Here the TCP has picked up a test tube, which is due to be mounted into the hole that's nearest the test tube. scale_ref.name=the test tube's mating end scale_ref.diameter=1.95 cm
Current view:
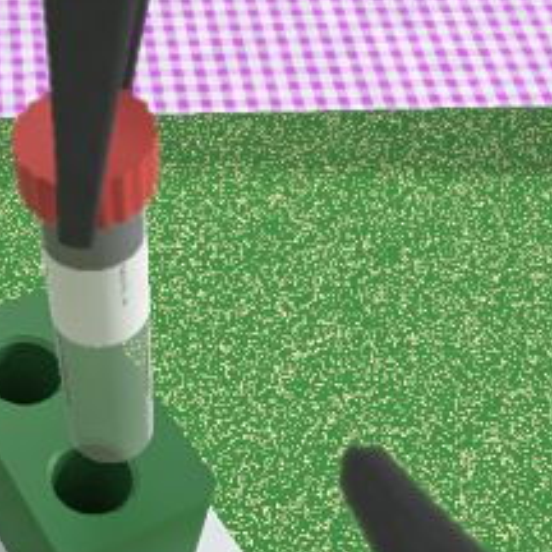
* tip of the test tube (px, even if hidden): (111, 429)
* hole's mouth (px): (92, 476)
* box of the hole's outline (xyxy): [51, 441, 133, 512]
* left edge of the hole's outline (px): (51, 470)
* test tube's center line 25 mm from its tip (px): (105, 366)
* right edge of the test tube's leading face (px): (149, 431)
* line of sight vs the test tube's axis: 33°
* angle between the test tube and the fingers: 7°
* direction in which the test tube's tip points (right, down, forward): [0.10, 0.53, 0.84]
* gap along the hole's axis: 18.9 mm
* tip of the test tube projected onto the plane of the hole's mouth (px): (105, 471)
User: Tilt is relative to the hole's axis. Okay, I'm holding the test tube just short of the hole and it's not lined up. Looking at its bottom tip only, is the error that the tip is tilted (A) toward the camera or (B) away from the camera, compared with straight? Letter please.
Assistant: B
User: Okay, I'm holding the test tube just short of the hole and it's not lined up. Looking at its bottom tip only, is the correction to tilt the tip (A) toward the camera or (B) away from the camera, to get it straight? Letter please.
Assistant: A
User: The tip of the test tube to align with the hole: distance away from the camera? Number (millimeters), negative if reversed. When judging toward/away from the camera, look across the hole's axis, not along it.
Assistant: -2.0
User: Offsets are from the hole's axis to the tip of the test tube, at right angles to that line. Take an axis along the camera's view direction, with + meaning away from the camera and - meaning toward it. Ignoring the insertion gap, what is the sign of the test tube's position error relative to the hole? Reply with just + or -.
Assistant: +
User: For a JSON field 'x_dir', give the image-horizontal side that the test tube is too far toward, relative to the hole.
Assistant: right
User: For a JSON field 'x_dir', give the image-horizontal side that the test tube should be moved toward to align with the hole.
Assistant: left
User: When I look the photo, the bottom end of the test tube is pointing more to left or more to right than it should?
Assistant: right
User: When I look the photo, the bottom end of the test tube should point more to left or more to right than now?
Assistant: left
